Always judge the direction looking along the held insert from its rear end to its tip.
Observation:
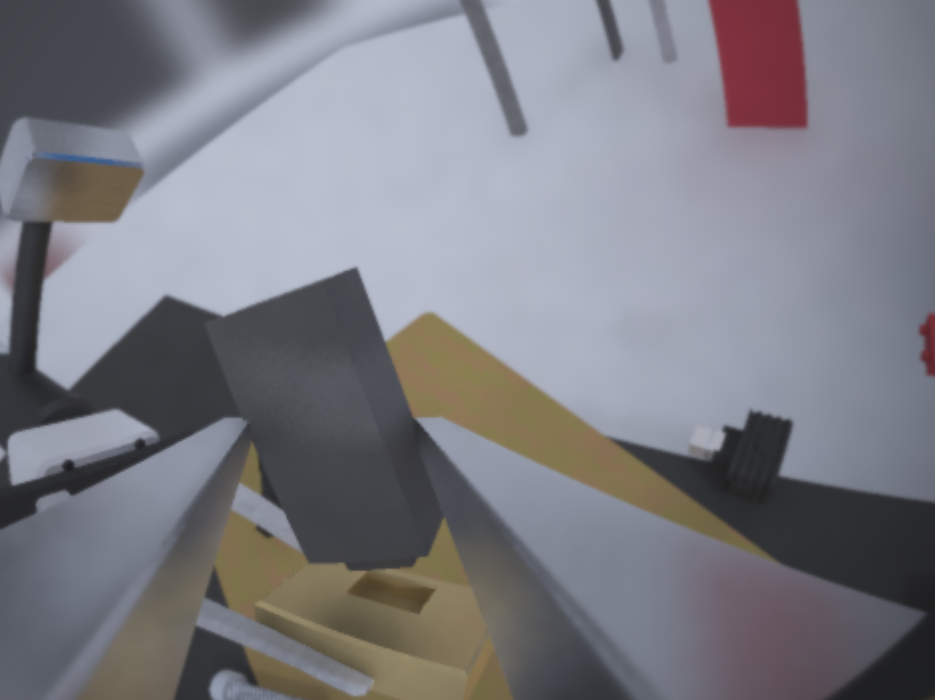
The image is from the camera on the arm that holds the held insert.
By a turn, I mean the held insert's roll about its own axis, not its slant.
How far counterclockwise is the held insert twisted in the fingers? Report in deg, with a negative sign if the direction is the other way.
-26
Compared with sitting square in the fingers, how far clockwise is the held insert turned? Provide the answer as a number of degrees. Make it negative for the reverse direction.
+26
